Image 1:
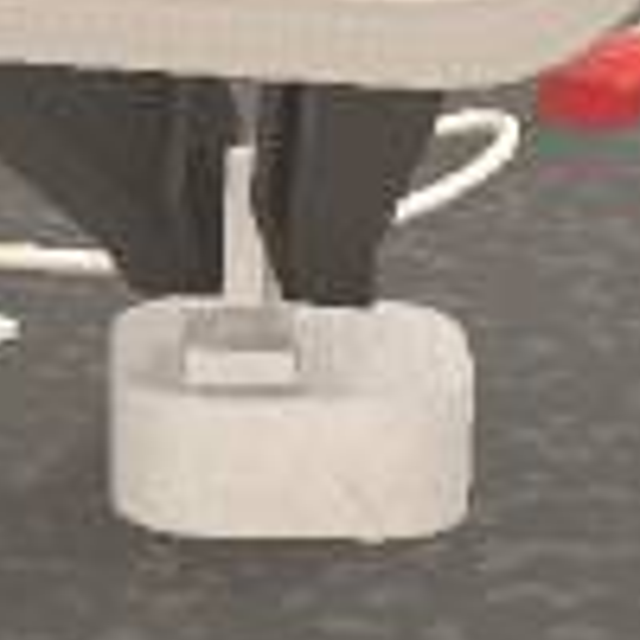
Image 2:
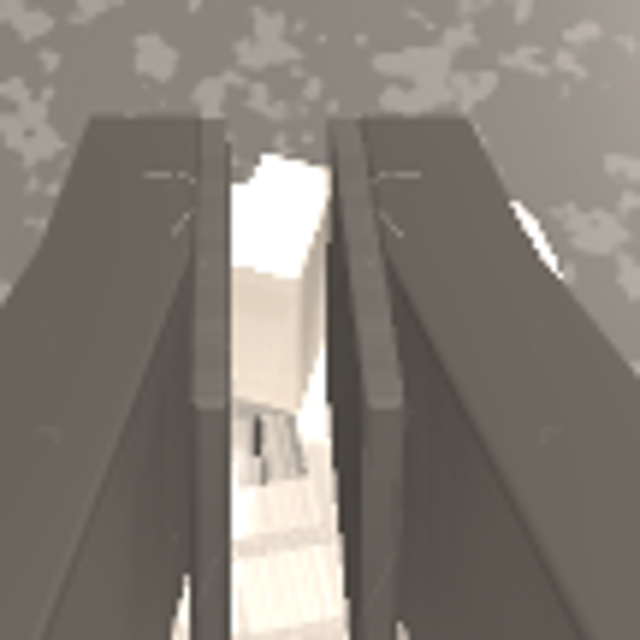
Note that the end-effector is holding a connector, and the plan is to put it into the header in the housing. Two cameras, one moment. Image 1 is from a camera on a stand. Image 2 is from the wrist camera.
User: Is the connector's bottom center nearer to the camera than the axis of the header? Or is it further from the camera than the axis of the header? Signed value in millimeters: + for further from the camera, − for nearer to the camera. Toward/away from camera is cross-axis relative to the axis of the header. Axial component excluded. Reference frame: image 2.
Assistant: 5.0
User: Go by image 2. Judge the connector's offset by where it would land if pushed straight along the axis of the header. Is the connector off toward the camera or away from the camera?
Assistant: away from the camera
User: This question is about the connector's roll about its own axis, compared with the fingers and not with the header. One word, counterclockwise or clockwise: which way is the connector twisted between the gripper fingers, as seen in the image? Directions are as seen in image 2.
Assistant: clockwise
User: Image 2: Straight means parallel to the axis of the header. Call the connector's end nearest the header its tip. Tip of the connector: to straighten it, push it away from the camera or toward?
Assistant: Away
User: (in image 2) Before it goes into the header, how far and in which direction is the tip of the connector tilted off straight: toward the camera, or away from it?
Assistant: 7° toward the camera
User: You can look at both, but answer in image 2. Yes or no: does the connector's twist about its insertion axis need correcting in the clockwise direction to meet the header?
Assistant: No
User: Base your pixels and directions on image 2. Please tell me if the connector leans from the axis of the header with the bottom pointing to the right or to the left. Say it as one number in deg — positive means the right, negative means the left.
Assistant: 2
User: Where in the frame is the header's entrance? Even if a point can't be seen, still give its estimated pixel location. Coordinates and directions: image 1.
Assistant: [238, 328]
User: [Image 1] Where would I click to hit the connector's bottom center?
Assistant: [258, 302]
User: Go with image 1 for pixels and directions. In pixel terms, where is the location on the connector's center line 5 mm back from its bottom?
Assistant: [259, 263]
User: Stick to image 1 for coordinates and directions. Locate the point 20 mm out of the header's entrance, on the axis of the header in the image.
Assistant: [243, 173]
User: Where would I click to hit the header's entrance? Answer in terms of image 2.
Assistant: [261, 428]
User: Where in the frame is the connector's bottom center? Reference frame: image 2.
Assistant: [282, 361]
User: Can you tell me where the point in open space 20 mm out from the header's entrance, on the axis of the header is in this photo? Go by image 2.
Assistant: [265, 307]
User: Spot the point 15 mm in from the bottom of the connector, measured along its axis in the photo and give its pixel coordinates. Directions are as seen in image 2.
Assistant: [280, 249]
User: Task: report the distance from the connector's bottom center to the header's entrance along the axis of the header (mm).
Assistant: 1.9 mm
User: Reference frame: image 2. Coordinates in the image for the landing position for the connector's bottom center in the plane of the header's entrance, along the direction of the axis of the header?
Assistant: [282, 372]
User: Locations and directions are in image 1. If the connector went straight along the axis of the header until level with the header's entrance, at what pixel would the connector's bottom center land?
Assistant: [258, 317]
